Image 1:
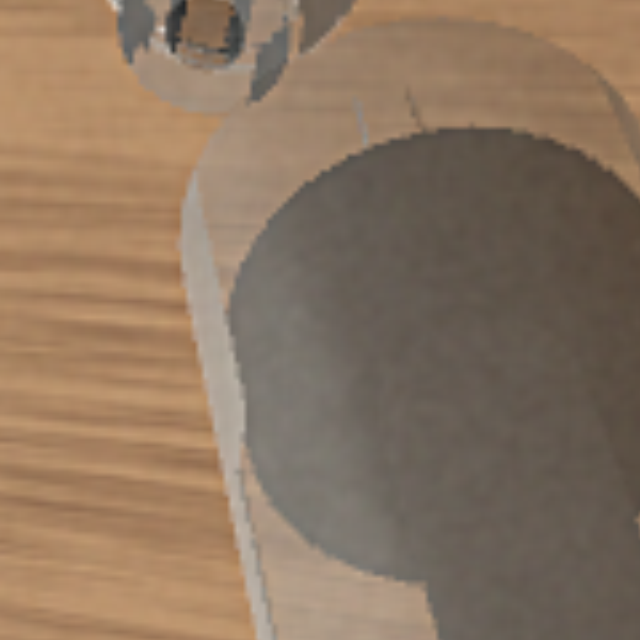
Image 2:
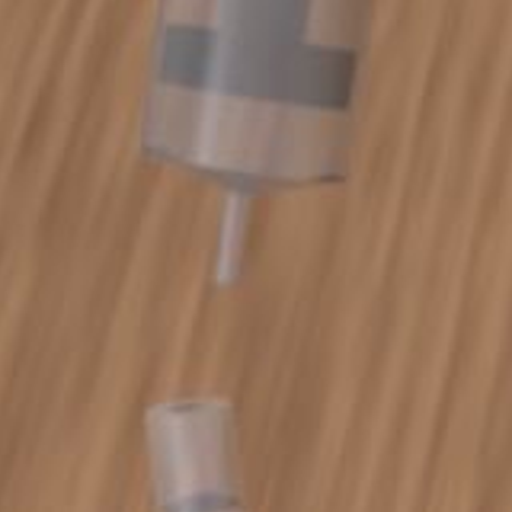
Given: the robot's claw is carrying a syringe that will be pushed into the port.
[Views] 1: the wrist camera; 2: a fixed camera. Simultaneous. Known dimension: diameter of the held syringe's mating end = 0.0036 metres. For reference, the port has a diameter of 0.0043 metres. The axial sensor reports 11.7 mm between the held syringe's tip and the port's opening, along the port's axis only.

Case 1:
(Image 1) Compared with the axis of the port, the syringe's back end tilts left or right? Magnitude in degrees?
right, 12°
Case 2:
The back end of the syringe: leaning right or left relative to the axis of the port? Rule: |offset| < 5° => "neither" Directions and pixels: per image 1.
right
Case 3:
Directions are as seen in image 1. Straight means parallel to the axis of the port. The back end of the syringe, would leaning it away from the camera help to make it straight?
No
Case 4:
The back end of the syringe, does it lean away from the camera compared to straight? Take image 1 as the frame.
Yes
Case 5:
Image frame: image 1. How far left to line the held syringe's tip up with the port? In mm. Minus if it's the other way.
10
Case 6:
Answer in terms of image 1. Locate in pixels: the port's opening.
(204, 32)
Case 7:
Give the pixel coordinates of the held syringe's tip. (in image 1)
(382, 100)
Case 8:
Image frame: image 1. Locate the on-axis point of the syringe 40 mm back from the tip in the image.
(545, 597)
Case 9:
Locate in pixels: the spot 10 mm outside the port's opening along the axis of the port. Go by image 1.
(190, 92)
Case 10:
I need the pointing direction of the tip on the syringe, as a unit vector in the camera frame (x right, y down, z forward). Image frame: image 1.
[-0.29, -0.66, 0.69]
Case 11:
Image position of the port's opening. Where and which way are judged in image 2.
(189, 407)
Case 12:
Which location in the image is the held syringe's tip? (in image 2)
(225, 283)
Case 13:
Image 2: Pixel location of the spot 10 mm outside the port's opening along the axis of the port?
(177, 315)
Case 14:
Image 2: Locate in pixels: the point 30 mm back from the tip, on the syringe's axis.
(266, 6)
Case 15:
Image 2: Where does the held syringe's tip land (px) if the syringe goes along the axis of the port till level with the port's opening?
(238, 388)
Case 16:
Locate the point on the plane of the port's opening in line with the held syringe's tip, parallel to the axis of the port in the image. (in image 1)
(386, 31)
